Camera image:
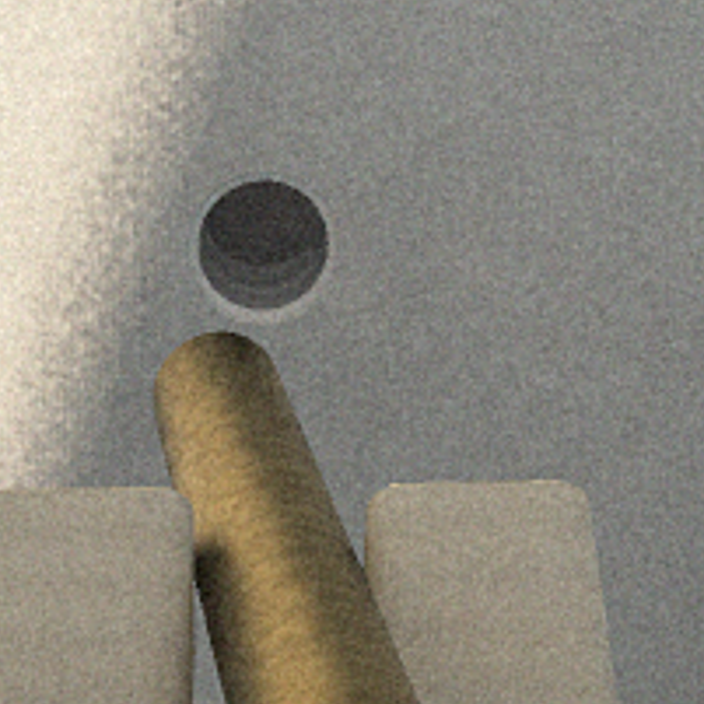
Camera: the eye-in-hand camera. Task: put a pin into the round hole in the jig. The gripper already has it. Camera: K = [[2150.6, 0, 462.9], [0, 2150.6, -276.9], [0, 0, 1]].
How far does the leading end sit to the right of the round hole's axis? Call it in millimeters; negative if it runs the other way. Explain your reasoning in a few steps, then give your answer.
Leading end at (216, 394), round hole at (263, 248)
Gap along the axis ≈ 7.8 mm
Pushed straight in, it lands at (220, 341)
Its miss has a component of 38.7 px to the left
Scale that way ≈ 20.87 px/mm
Offset = 38.7 / 20.87 = 1.9 mm
=> -1.9

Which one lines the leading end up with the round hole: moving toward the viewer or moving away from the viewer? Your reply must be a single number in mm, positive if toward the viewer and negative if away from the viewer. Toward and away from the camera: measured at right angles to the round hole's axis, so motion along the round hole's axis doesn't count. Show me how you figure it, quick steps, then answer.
Leading end at (216, 394), round hole at (263, 248)
Gap along the axis ≈ 7.8 mm
Pushed straight in, it lands at (220, 341)
Its miss has a component of 94.0 px away from the viewer
Scale that way ≈ 20.69 px/mm
Offset = 94.0 / 20.69 = 4.5 mm
=> 4.5

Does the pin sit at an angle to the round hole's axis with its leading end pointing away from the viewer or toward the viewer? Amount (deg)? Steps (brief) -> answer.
Leading end at (216, 394)
20 mm back along its center line: (282, 590)
If it were straight, that would be at (202, 582)
The difference has a component of 10.7 px away from the viewer
At about 28.1 px/mm, that's 10.7 / 28.1 = 0.4 mm
Its rear end leans asin(0.4 / 20) = 1° that way, so its leading end points toward the viewer
=> toward, 1°

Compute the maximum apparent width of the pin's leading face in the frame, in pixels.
132 px

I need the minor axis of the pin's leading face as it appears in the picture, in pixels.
121 px

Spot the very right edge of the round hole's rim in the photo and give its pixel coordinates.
(328, 249)

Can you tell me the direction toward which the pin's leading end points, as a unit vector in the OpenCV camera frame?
[-0.23, -0.04, 0.97]
